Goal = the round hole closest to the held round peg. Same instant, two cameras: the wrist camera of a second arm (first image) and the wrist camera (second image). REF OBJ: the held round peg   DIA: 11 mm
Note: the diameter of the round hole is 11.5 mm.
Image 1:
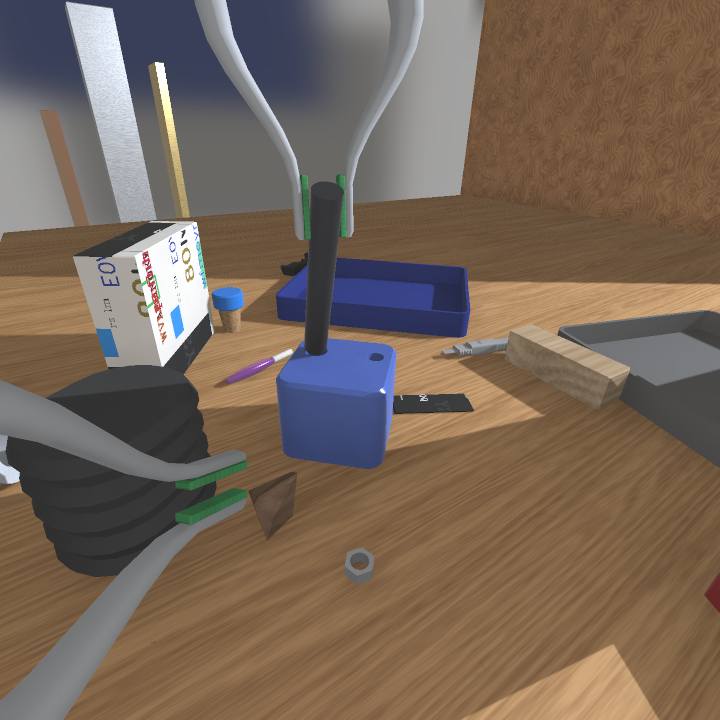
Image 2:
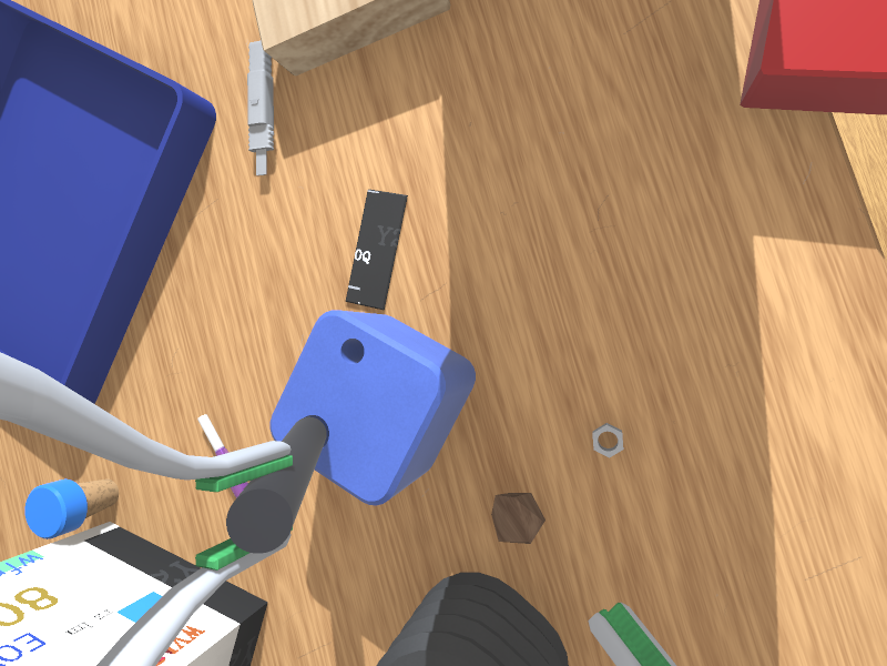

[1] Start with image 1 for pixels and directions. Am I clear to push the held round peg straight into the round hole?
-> Not yet. Tilt the held round peg's back end 4 deg to the left and 24 deg away from the viewer, pivoting on its tip. Then push it straight in.
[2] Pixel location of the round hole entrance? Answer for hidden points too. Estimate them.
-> [315, 350]
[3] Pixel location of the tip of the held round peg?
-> [315, 346]
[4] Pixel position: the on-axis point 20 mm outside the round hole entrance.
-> [314, 312]
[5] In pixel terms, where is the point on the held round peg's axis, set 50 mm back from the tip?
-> [321, 265]
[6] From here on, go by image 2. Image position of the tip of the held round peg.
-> [308, 434]
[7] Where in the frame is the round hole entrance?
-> [313, 432]
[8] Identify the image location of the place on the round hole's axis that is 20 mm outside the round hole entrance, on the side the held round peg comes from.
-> [277, 444]
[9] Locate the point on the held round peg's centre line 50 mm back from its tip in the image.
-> [286, 474]
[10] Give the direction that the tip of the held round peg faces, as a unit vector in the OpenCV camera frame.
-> [-0.14, 0.00, 0.99]
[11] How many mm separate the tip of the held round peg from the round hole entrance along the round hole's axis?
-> 2.4 mm
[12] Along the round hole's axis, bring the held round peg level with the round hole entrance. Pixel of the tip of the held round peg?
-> [312, 433]
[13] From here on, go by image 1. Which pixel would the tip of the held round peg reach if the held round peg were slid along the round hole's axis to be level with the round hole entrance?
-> [315, 350]
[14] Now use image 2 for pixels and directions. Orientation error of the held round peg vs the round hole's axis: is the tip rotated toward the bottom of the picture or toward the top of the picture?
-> Up
